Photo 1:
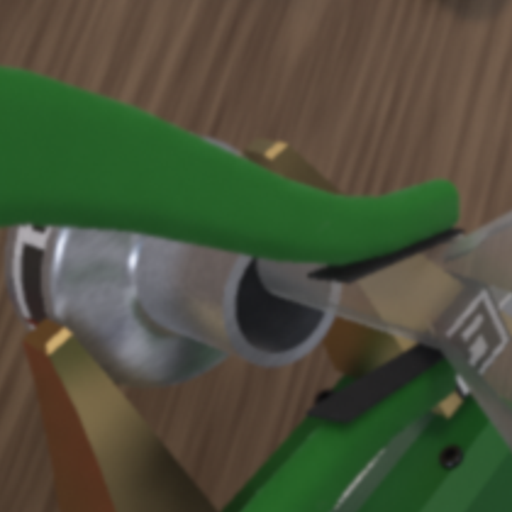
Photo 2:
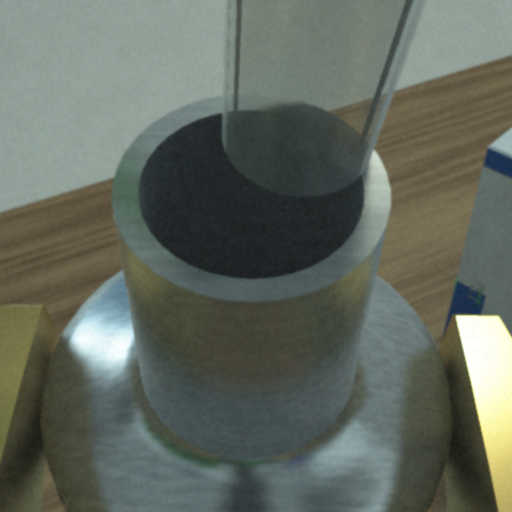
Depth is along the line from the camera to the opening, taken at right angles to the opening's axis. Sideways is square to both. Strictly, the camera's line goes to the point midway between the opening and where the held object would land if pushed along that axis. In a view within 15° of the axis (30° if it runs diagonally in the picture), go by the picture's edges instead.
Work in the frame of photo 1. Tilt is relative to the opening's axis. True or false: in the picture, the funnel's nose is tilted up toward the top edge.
False

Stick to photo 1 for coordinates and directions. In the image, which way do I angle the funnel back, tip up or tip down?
Tip up

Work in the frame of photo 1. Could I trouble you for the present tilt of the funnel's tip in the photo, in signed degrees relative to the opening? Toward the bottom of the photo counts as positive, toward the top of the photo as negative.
+2.0°

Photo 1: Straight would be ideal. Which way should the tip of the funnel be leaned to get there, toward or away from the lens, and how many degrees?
Away from the lens, 4.1°

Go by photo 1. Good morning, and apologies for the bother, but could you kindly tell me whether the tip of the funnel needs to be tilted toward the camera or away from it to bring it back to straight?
Away

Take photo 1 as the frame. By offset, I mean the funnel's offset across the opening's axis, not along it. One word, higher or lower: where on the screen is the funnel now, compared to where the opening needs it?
higher

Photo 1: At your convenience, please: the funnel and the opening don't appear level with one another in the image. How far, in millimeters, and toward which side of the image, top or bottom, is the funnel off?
Toward the top, 5.7 mm

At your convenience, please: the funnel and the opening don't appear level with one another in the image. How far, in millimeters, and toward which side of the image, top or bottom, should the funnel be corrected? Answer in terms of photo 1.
Toward the bottom, 5.7 mm
